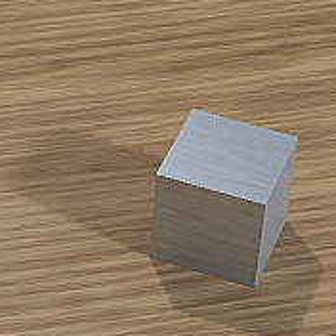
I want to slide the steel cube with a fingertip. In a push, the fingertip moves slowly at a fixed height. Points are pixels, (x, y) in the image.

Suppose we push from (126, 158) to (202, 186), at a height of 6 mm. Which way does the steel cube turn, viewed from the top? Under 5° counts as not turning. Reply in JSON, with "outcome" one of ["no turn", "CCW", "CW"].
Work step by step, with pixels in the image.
In the image, it goes mostly right.
The center of mass is at (223, 197). Projected to the push's height, it's at (220, 225).
The push's line passes above the center of mass.
Pushing right, above the center of mass, turns it clockwise.
Answer: {"outcome": "CW"}
